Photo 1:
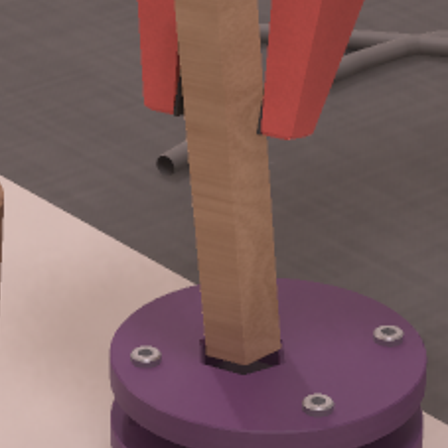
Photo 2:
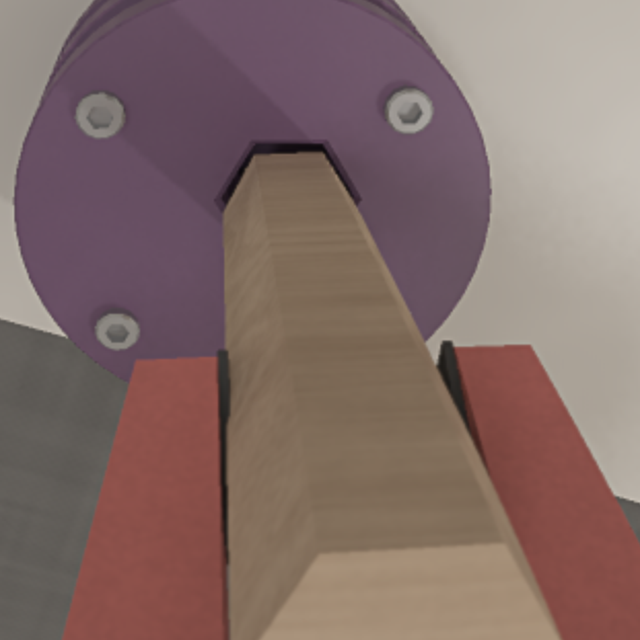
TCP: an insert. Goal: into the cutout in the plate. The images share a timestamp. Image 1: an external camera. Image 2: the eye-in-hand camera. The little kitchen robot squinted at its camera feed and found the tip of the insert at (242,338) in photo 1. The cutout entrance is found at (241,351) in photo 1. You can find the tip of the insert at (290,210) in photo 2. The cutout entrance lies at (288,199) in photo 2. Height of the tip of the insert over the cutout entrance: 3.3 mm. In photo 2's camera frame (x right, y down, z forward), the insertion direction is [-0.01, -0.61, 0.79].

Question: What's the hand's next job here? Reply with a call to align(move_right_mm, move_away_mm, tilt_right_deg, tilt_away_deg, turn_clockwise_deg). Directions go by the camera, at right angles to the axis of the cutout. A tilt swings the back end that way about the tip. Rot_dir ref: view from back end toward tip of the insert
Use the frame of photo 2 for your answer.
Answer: align(0.0, -0.1, -1, 11, 2)
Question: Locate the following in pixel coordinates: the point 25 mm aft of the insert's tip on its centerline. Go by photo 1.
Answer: (235,249)
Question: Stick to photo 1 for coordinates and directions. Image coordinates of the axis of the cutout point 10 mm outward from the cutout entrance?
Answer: (242,312)
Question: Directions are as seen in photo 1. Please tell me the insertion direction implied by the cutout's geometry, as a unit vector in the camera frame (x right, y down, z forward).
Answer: [0.00, 0.89, 0.47]
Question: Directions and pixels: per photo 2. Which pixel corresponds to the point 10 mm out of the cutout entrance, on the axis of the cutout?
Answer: (294,230)
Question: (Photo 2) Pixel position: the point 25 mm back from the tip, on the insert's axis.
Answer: (304,262)
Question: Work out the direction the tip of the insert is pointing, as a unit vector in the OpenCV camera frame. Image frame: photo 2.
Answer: [0.01, -0.45, 0.89]
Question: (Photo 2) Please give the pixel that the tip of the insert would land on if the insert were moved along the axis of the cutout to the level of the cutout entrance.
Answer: (288,200)
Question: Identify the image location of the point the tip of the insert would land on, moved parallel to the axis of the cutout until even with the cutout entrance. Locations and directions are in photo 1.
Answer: (242,351)
